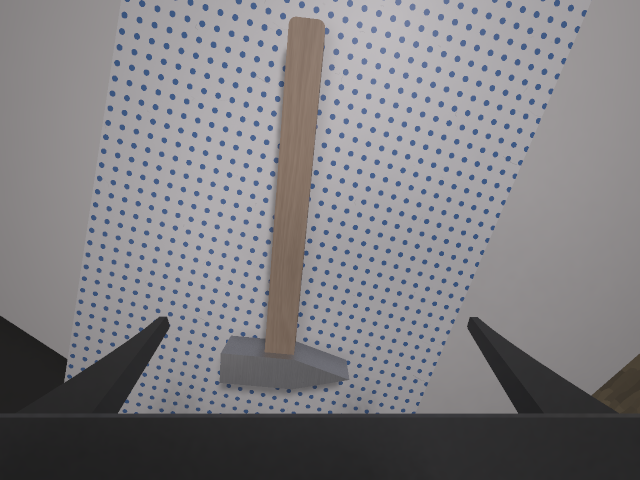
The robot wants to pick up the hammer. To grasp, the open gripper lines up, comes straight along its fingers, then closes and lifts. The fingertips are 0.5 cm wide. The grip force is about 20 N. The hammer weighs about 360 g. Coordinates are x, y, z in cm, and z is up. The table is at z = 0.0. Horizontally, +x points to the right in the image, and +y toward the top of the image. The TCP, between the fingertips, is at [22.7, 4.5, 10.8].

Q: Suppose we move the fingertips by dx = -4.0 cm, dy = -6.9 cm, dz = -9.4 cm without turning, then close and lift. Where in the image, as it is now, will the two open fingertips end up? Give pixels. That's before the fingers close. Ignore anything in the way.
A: [189, 348] and [338, 348]

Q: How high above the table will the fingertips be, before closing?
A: 1.5 cm

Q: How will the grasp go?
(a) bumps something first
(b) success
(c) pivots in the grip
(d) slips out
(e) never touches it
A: b

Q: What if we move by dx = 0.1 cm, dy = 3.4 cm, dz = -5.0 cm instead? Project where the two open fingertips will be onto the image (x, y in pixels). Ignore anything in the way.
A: [214, 213] and [427, 214]

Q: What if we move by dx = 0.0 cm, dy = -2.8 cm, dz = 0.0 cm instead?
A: [175, 388] and [461, 388]

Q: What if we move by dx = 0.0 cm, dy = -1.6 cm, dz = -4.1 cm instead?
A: [212, 311] and [424, 312]

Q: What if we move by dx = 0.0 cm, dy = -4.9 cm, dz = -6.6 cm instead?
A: [231, 343] and [406, 344]

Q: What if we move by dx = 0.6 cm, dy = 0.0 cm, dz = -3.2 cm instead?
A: [216, 289] and [447, 289]

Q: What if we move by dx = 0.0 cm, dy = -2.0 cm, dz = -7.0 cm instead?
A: [230, 296] and [406, 297]

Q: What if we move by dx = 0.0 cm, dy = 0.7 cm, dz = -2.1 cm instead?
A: [192, 282] and [445, 283]

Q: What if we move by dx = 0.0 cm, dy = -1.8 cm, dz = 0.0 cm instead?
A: [173, 366] and [463, 366]
